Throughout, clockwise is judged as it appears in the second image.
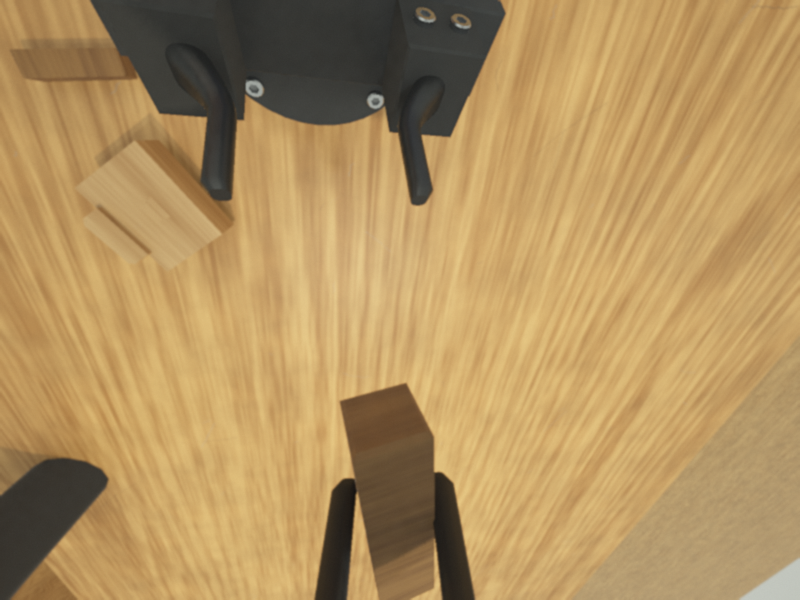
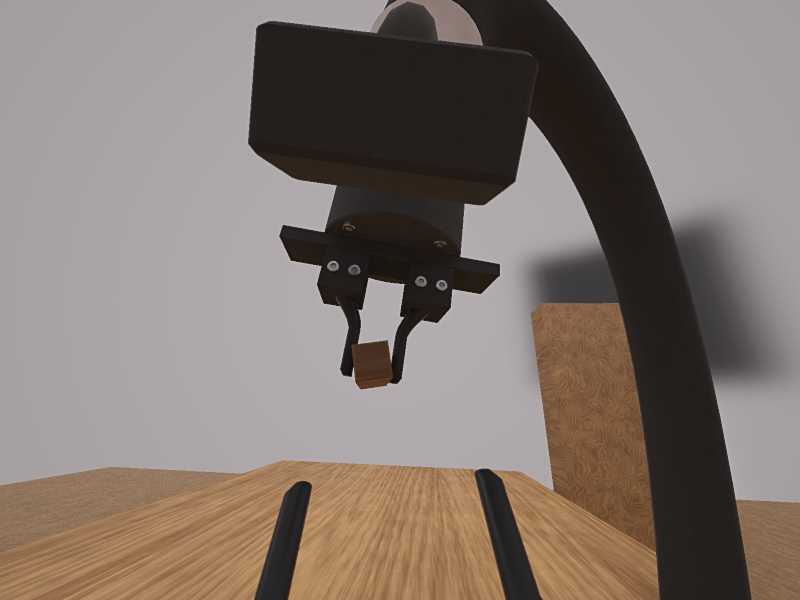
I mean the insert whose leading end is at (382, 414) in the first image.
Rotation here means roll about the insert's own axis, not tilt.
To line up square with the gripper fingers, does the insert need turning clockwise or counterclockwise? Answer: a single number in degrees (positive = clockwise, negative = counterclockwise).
+17
